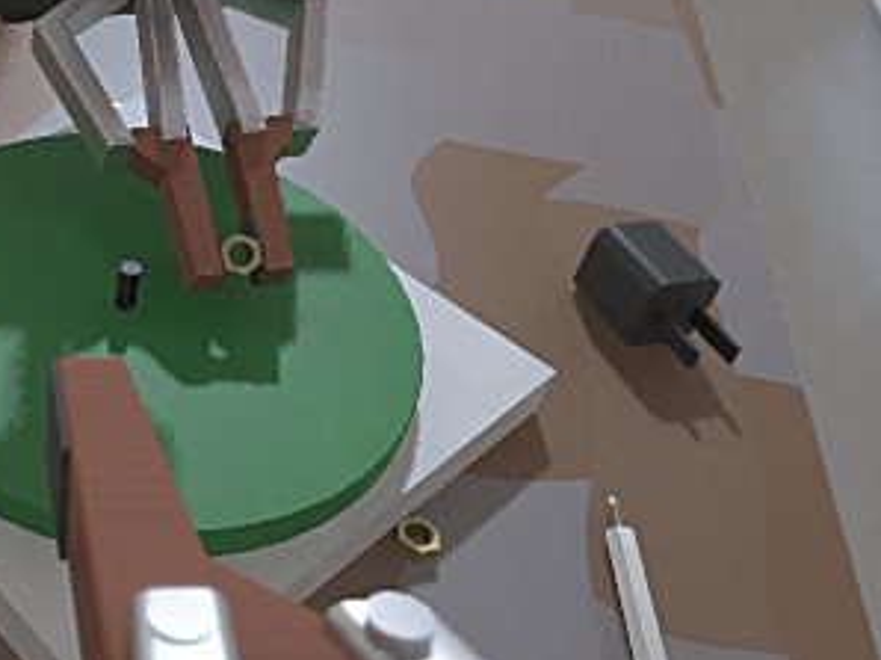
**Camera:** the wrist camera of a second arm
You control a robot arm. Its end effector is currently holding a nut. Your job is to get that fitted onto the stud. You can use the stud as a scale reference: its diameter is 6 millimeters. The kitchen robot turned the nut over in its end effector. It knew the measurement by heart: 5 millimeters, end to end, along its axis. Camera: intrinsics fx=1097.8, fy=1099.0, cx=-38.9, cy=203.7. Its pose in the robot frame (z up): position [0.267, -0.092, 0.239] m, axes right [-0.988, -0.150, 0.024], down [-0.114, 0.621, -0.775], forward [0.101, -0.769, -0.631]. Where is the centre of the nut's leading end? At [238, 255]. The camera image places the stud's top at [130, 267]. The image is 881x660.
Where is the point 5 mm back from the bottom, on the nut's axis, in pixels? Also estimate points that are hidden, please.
[241, 254]
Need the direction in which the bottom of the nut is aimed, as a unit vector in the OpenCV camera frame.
[0.08, 0.13, 0.99]
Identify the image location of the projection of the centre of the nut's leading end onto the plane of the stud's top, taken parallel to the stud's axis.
[235, 265]
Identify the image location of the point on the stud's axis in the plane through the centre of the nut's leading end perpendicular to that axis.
[132, 257]
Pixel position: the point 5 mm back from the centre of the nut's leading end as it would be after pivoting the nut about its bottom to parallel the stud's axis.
[241, 241]
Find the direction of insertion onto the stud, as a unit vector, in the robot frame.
[0.00, 0.00, -1.00]
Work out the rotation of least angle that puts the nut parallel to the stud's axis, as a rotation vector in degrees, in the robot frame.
[44, 0, 0]
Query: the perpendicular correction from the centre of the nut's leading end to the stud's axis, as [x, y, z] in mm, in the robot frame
[27.9, 5.7, 0.0]
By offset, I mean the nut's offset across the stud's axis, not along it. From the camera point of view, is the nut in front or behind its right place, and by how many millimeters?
Behind, 9.4 mm
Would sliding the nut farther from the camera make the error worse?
Yes
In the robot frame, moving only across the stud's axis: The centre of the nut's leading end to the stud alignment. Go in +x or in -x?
+x
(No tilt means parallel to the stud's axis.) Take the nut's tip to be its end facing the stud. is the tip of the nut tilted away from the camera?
yes
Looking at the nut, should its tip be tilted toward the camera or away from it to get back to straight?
toward
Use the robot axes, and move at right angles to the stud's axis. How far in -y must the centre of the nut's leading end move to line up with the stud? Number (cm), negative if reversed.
-0.57
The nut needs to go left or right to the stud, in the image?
Left
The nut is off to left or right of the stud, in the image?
Right
